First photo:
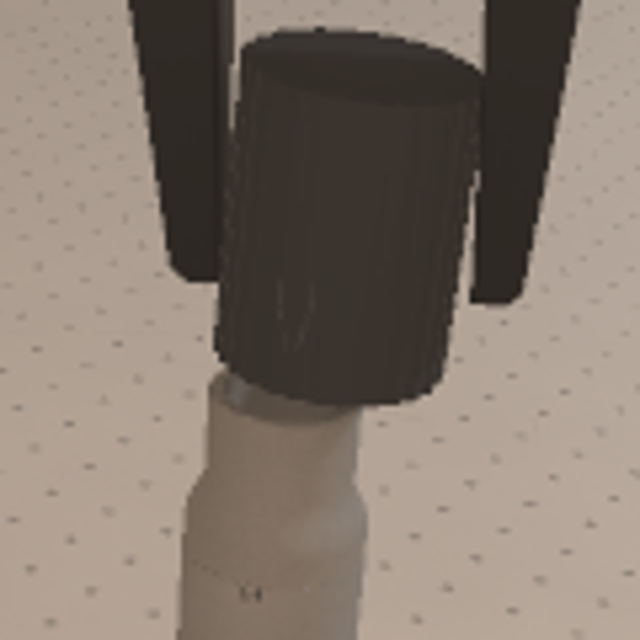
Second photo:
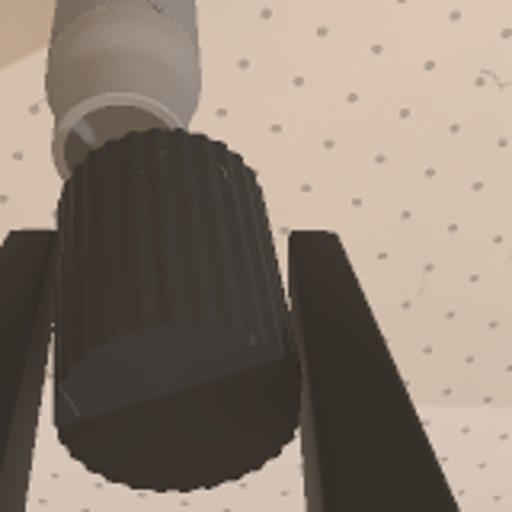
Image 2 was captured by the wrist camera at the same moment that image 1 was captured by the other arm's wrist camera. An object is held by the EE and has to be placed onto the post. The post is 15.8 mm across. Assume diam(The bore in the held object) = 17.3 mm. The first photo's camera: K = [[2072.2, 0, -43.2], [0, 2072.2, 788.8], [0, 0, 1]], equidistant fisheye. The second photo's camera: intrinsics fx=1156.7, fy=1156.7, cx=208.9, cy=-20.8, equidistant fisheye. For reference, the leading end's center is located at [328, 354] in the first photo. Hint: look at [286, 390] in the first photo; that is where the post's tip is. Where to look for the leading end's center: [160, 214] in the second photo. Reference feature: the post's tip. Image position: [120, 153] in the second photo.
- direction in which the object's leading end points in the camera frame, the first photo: [-0.03, 0.79, 0.62]
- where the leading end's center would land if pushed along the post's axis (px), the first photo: [324, 412]
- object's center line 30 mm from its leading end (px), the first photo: [364, 66]
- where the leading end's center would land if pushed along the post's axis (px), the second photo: [160, 180]
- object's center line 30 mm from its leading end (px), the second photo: [180, 412]
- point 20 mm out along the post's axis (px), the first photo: [298, 207]
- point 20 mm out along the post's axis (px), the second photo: [117, 266]
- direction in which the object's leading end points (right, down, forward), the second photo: [-0.09, -0.43, 0.90]
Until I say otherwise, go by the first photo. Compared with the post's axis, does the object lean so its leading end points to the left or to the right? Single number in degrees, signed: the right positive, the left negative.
-3
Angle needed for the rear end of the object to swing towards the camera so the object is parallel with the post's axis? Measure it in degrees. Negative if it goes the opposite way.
0
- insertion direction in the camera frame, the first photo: [0.01, 0.80, 0.61]
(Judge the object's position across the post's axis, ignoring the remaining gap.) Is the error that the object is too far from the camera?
No
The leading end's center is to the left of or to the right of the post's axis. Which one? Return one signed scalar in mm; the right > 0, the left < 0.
4
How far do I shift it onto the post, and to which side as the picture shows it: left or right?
4 mm to the left
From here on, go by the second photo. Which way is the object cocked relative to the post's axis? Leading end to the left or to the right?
left
